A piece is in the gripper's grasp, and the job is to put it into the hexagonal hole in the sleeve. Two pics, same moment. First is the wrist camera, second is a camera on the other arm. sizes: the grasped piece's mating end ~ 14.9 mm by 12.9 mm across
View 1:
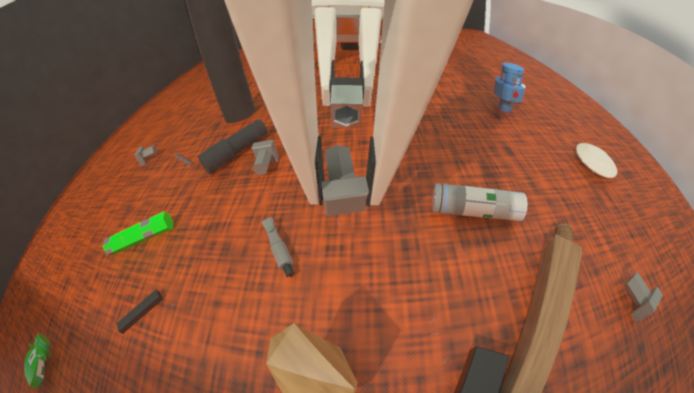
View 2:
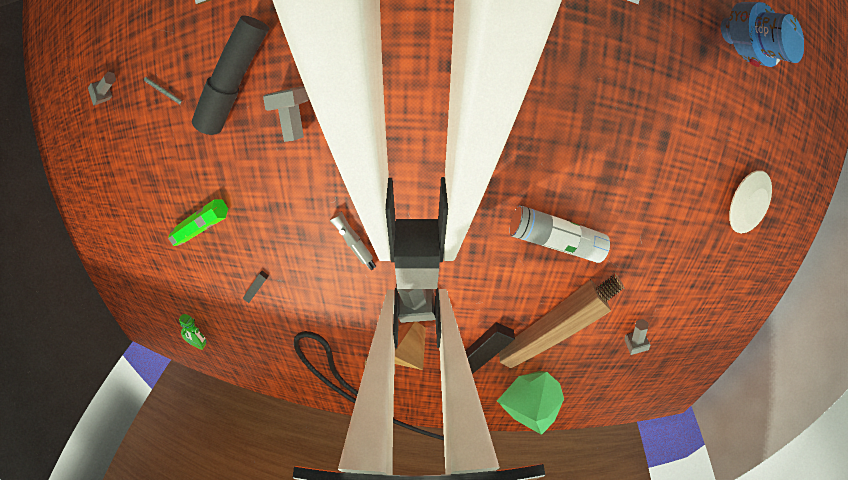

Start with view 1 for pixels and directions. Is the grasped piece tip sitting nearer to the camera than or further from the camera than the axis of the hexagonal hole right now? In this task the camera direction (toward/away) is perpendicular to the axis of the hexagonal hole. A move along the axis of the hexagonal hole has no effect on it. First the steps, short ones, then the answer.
View 1: tip at (337, 152), hexagonal hole at (346, 116)
View 2: tip at (408, 280), hexagonal hole at (417, 270)
Let g be the gap along the axis, d the offset away from view 1's camera, and s the offset to the right in view 1
s ≈ -4.5 mm
In view 1 it looks 19.9 mm out along the axis: 0.71 g + 0.7 d + 0.01 s = 19.9
In view 2 it looks 5.1 mm out along the axis: 0.55 g - 0.83 d - 0.02 s = 5.1
Solving: g = 20.6 mm, d = 7.6 mm
Answer: further

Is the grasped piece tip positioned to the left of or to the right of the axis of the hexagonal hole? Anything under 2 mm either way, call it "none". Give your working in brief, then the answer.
Tip at (337, 152), hexagonal hole at (346, 116)
Gap along the axis ≈ 20.5 mm
Pushed straight in, it lands at (338, 125)
Its miss has a component of 7.8 px to the left
Scale that way ≈ 1.73 px/mm
Offset = 7.8 / 1.73 = 4.5 mm
Answer: left

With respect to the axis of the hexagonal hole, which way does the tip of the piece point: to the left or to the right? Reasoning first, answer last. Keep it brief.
Tip at (337, 152)
30 mm back along its center line: (345, 202)
If it were straight, that would be at (335, 202)
The difference has a component of 10.1 px to the right
At about 2.05 px/mm, that's 10.1 / 2.05 = 4.9 mm
Its tail end leans asin(4.9 / 30) = 9° that way, so its tip points to the left
Answer: left

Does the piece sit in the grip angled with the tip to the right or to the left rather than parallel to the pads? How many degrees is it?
left, 9°
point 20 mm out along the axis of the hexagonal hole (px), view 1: (346, 143)
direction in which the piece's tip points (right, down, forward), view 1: [-0.15, -0.89, 0.42]
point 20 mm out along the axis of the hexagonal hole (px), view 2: (417, 292)
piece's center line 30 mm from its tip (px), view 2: (417, 305)
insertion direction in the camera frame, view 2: [0.01, -0.63, -0.77]
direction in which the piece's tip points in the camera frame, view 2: [-0.15, -0.61, -0.78]
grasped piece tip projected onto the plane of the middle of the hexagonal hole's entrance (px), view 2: (407, 257)
